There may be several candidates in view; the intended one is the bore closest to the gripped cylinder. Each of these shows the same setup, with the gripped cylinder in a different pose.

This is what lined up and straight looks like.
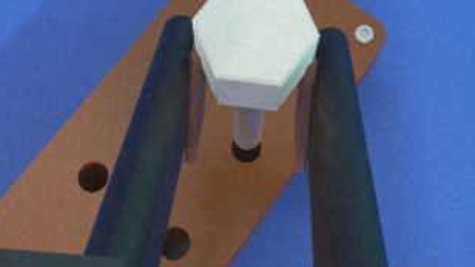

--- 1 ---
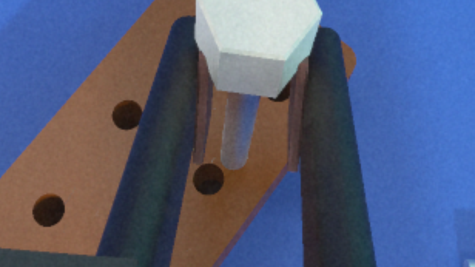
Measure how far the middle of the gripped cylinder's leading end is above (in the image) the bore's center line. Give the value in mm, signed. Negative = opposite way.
3.3
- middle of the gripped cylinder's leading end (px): [233, 156]

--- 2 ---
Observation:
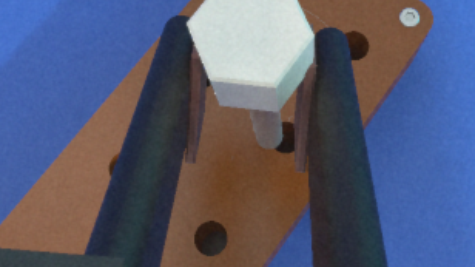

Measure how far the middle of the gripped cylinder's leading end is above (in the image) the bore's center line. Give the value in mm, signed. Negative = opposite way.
0.2
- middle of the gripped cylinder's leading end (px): [269, 135]

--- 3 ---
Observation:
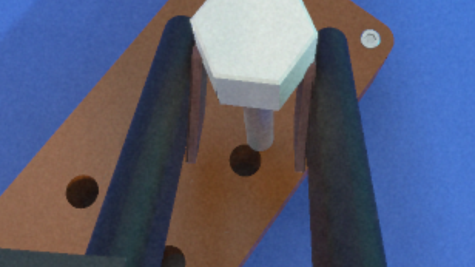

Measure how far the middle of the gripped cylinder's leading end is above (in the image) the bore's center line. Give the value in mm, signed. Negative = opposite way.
4.5
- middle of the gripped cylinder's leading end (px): [260, 137]
